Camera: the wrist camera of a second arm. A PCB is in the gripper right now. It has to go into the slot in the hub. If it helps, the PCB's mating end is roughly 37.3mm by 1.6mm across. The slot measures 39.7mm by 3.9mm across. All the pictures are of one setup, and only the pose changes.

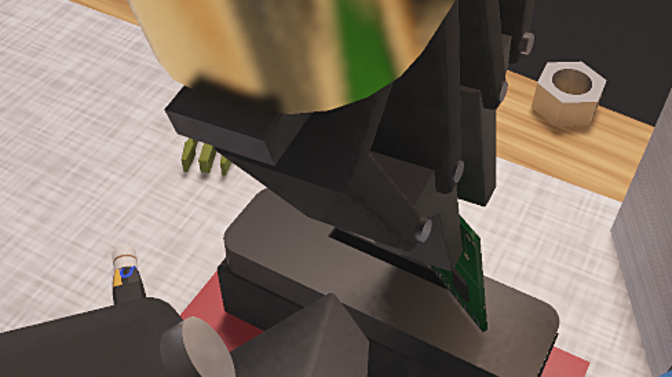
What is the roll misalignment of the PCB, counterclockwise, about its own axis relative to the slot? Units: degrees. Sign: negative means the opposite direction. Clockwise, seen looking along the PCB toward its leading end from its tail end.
-32
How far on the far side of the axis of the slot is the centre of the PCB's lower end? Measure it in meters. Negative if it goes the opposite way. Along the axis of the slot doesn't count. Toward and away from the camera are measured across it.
-0.0078
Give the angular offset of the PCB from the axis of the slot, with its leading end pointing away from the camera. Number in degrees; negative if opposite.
7
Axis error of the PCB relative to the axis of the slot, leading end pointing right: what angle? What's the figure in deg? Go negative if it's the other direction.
11
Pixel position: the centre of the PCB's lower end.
[446, 282]

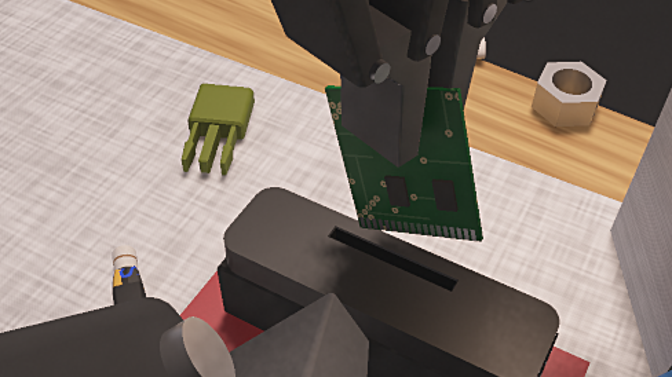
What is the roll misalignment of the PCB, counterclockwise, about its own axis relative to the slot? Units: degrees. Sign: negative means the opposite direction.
2
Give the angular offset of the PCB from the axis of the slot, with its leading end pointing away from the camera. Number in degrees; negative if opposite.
-15
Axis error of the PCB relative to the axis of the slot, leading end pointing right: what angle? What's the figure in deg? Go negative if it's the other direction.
16
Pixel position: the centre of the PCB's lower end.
[419, 233]

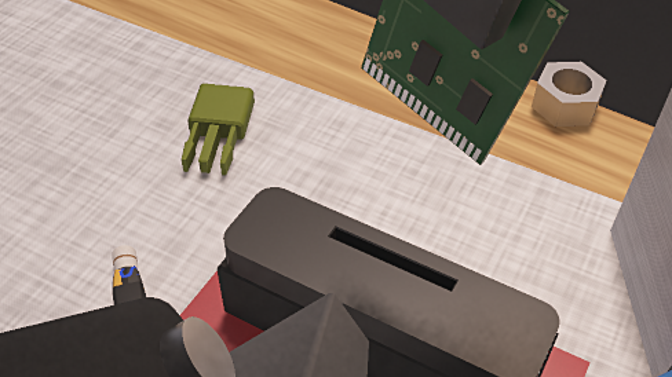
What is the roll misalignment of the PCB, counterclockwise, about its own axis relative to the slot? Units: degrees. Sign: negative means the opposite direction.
-13
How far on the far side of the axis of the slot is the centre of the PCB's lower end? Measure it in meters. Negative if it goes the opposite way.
-0.0014
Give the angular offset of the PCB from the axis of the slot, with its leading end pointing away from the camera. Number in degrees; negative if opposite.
3
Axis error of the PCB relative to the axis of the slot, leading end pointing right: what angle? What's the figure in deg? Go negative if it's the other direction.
-12
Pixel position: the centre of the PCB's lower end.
[420, 114]

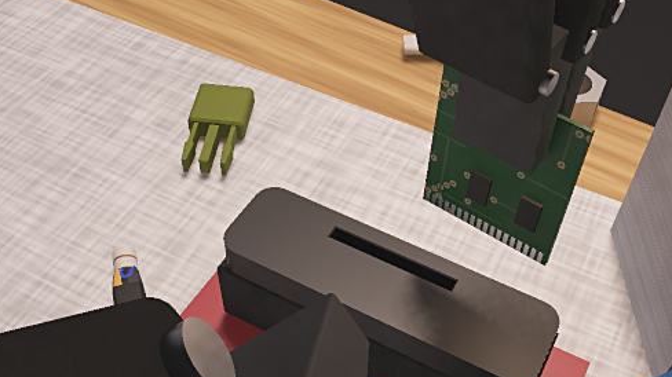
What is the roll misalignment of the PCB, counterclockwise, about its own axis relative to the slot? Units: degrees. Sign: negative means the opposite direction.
-8
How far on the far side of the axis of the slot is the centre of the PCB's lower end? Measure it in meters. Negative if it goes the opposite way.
-0.0039
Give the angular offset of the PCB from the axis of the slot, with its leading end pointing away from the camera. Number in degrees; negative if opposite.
-2
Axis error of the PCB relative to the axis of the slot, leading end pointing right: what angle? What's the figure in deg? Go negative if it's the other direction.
-1
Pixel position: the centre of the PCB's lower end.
[483, 230]

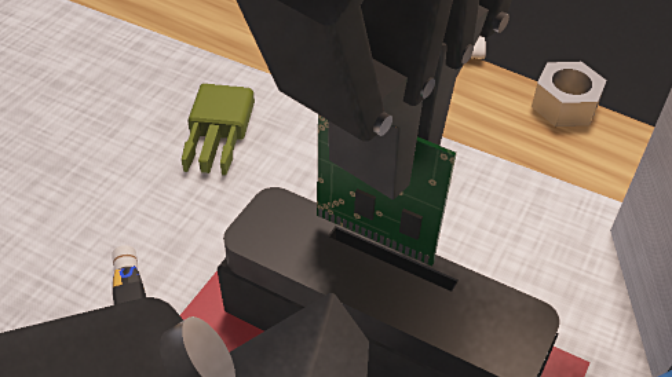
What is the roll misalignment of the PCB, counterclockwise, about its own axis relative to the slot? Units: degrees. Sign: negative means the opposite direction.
1
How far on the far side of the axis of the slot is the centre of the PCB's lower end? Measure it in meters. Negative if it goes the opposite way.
0.0026
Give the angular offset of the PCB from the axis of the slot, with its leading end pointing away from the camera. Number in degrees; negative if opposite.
0
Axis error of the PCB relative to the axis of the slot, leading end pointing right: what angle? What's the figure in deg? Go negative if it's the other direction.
-1
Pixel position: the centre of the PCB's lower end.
[374, 239]

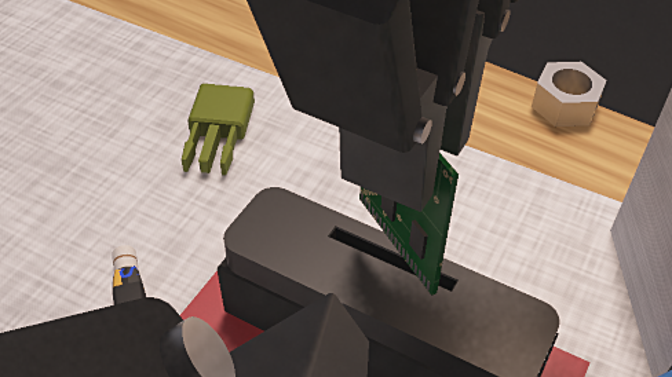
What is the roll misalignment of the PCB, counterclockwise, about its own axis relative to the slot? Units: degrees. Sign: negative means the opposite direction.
-32
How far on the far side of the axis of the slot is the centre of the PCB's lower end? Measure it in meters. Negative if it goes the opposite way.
-0.0080
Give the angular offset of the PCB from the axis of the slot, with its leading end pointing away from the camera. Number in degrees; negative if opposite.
0
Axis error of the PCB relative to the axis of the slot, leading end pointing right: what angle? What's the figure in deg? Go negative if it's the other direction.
0
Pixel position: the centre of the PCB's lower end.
[396, 244]

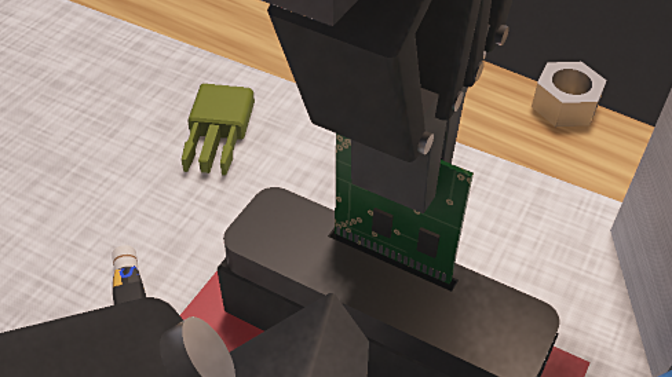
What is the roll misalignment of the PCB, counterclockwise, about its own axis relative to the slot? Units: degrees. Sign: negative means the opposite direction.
0
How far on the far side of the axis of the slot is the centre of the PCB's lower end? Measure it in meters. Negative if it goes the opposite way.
0.0000
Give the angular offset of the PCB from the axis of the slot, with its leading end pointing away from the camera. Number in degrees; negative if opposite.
0
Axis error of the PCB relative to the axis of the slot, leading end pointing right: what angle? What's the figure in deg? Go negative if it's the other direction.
0
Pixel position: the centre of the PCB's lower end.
[391, 256]

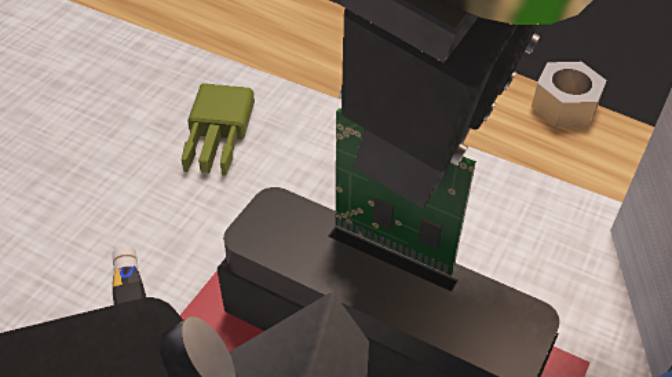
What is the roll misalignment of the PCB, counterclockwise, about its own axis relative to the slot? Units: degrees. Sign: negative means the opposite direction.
0
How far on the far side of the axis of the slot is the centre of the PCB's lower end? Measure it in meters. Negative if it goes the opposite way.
0.0000
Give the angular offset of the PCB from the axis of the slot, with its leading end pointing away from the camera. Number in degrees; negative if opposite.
0
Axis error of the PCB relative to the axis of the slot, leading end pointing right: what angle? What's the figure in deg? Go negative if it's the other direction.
0
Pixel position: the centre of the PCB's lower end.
[393, 248]
